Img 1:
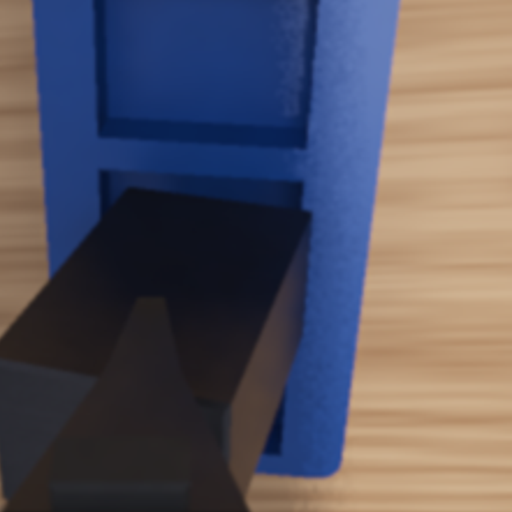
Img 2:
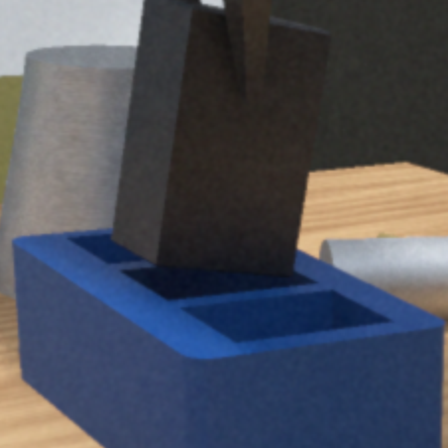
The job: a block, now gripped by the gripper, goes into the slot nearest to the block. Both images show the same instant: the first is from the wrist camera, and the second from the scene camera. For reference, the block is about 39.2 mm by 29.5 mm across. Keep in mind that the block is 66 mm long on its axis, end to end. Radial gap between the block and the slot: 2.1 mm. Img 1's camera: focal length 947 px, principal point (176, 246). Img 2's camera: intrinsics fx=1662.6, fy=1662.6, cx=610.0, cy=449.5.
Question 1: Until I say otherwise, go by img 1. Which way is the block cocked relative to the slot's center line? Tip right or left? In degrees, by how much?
10° right

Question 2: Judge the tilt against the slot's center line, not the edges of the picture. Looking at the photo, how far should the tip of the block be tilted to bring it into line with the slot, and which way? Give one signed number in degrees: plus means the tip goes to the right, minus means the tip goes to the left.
-10°

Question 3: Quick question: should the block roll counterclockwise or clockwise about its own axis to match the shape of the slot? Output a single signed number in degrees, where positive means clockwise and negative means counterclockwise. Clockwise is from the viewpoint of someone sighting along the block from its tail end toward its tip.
1

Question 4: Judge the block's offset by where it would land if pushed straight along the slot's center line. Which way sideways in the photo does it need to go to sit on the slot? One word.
left

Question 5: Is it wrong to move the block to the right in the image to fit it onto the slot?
Yes
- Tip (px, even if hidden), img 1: (217, 258)
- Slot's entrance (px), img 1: (198, 245)
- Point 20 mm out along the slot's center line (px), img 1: (187, 292)
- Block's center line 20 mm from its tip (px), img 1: (190, 306)
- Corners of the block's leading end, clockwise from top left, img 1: (133, 188), (309, 212), (300, 327), (136, 299)
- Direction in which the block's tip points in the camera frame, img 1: [0.30, -0.46, 0.84]
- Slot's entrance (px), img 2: (219, 276)
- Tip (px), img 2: (201, 260)
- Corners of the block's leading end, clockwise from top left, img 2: (115, 243), (242, 254), (287, 277), (157, 267)
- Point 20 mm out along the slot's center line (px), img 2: (217, 204)
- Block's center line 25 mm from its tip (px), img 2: (215, 168)
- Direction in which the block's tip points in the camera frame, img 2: [-0.20, 0.95, 0.23]
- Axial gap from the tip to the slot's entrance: 4.9 mm
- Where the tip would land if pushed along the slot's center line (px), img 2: (202, 278)
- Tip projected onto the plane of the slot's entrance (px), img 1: (219, 247)
